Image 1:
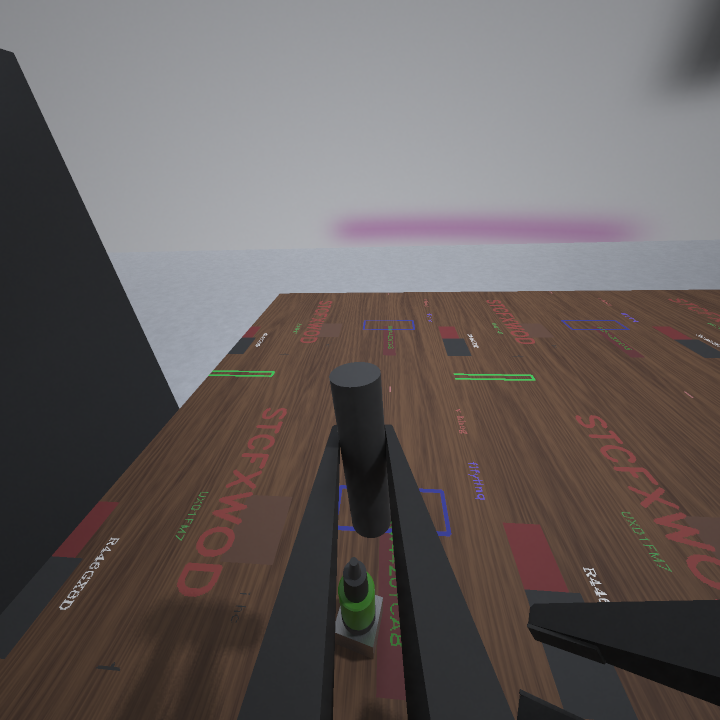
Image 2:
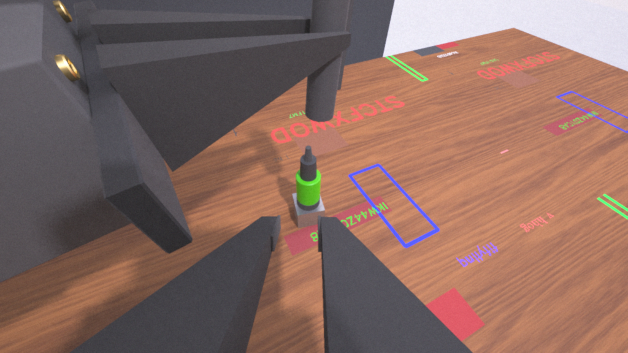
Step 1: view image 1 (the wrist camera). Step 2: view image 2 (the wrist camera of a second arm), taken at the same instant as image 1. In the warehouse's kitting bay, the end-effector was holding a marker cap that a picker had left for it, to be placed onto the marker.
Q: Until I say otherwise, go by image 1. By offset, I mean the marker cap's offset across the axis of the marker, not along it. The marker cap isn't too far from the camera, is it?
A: Yes, it is.
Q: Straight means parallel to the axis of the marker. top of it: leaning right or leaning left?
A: left
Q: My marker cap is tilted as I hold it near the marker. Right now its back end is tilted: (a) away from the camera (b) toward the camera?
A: a
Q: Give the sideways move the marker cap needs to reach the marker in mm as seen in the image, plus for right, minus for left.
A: -7 mm
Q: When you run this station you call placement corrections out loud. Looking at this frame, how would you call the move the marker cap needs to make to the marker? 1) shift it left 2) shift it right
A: 1
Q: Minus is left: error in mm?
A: 7 mm
